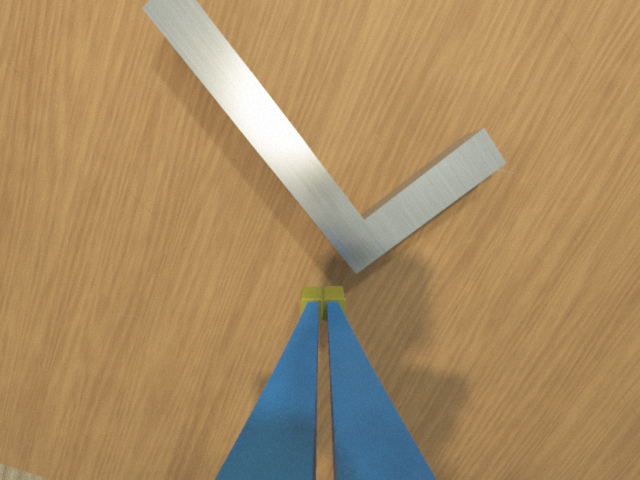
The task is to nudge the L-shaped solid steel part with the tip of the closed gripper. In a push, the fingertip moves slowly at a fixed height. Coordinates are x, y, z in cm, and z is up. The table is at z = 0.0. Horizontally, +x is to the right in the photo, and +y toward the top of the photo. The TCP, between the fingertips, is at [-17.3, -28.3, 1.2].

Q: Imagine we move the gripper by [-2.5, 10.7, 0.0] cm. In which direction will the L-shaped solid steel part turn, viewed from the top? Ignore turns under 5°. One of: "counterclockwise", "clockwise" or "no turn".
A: clockwise
